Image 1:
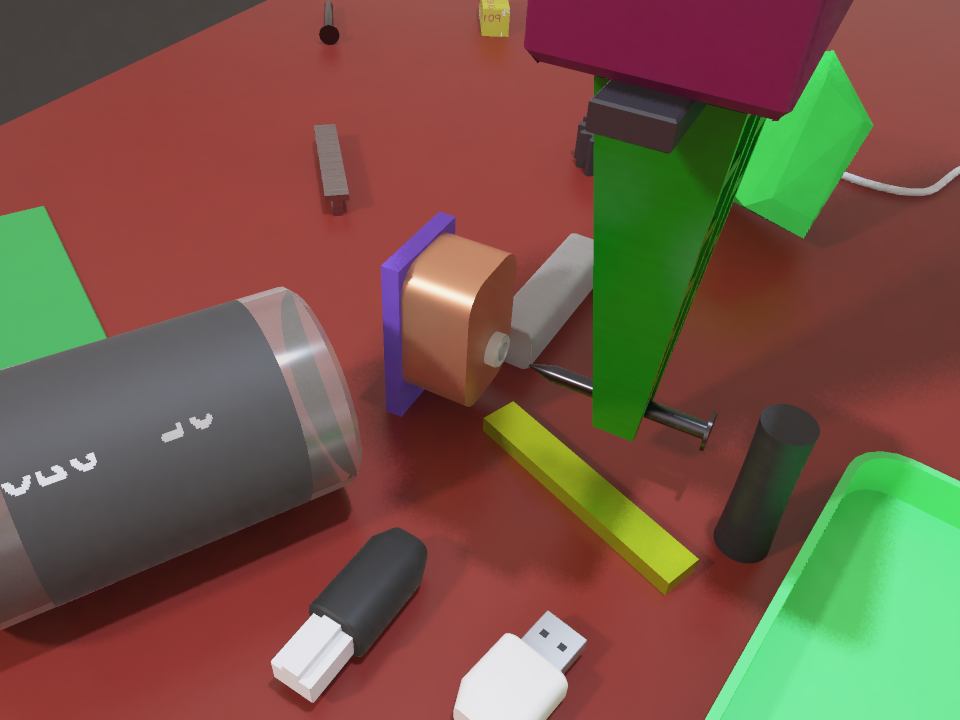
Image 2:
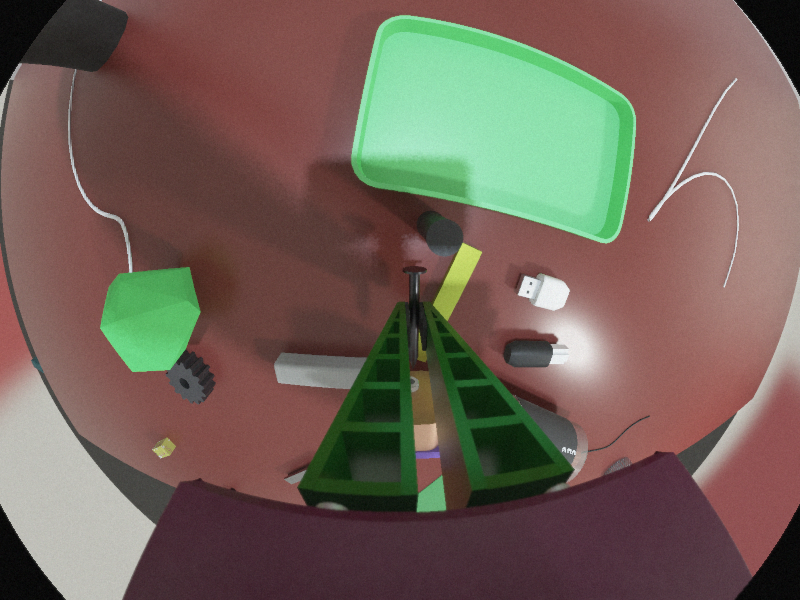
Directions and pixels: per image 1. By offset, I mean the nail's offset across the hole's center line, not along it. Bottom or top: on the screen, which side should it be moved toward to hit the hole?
top

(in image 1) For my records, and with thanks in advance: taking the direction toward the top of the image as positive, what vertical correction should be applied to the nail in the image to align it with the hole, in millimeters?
+1 mm

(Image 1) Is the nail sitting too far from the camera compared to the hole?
No

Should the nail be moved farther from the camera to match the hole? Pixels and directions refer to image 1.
Yes
